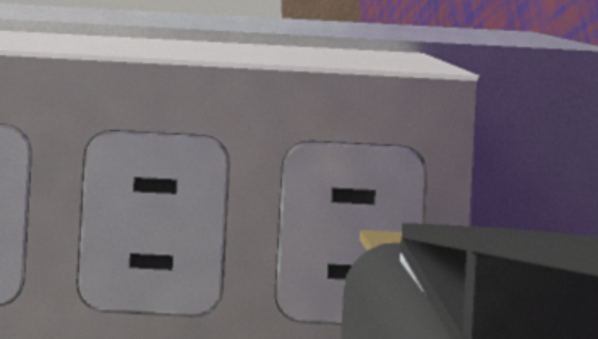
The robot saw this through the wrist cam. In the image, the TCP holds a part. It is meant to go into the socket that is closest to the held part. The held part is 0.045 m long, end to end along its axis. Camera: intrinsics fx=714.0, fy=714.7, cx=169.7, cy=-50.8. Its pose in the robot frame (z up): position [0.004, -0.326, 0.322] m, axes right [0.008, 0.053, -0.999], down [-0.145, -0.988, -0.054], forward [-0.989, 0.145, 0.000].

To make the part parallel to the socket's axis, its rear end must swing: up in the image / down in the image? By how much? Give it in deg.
0°

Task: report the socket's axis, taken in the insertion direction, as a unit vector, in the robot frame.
[-0.99, 0.14, 0.00]

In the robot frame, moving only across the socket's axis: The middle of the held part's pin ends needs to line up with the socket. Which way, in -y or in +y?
+y

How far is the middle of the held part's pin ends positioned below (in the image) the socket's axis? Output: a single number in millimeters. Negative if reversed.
1.9

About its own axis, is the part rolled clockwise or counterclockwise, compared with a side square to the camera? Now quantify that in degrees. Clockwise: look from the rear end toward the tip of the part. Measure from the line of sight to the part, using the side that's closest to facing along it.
Clockwise, 35°

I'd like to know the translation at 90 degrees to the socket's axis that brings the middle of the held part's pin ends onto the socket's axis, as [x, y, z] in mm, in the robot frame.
[0.3, 1.8, 1.2]

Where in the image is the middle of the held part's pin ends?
[378, 277]

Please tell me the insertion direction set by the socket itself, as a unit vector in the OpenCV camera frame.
[0.00, 0.00, 1.00]

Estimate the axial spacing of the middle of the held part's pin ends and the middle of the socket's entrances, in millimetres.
11.6 mm

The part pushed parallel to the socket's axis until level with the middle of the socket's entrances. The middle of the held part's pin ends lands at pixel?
[357, 245]
